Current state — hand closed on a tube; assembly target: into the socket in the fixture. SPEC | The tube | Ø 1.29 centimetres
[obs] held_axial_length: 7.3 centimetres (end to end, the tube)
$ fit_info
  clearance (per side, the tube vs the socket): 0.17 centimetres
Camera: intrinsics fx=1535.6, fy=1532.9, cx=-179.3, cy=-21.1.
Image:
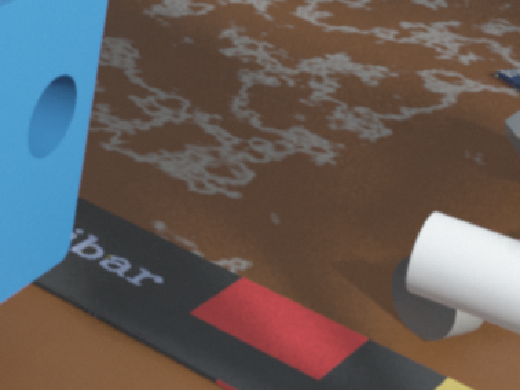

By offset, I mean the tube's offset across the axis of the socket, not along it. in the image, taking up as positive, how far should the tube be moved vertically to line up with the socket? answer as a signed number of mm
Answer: -2 mm

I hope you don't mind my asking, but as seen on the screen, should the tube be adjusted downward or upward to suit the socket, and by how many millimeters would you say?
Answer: Downward, 2 mm

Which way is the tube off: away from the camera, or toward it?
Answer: toward

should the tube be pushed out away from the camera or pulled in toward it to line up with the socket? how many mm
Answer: pushed out away from the camera, 3 mm

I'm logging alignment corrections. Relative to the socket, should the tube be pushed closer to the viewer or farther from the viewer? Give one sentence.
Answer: It should be pushed farther from the viewer.
